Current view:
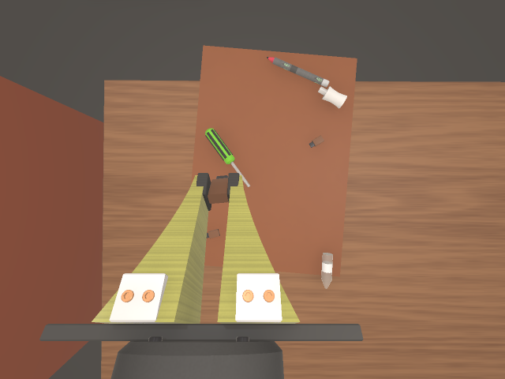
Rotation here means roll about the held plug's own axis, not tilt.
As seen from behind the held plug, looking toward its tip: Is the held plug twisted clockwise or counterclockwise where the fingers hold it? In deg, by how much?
counterclockwise, 6°
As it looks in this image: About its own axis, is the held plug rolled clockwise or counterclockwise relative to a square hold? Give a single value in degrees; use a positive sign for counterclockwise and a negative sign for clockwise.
6
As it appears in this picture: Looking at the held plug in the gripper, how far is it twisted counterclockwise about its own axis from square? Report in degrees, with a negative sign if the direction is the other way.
6
